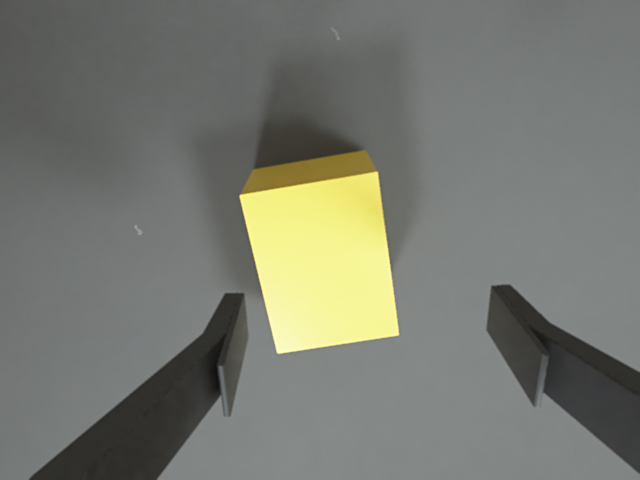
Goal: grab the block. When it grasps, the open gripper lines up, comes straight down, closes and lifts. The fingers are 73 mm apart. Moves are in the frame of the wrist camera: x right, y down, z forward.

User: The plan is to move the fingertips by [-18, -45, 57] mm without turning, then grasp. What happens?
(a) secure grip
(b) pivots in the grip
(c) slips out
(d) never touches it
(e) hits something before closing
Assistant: a
